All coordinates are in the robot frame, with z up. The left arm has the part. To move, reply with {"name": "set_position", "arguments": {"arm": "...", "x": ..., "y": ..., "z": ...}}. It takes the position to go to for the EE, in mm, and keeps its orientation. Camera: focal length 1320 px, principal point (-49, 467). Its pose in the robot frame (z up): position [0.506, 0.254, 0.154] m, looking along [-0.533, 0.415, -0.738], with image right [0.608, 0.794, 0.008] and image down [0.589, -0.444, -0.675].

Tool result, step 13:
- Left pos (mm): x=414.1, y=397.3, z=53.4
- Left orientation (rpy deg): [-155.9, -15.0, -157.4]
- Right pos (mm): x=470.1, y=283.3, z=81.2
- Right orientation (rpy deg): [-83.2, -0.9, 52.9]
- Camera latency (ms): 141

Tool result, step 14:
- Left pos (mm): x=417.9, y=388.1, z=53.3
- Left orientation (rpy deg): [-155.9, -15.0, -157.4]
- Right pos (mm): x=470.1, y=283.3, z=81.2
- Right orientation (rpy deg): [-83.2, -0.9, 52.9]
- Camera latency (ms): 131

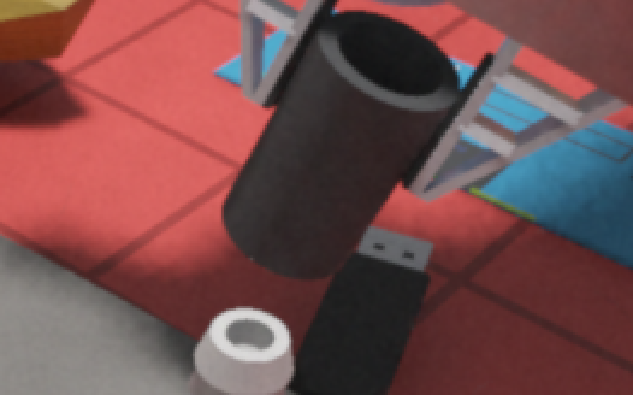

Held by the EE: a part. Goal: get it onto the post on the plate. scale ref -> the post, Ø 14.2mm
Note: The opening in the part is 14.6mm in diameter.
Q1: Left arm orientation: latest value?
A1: [-155.9, -15.0, -157.4]
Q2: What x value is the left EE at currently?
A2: 417.9
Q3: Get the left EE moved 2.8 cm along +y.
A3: {"name": "set_position", "arguments": {"arm": "left", "x": 417.9, "y": 416.1, "z": 53.3}}
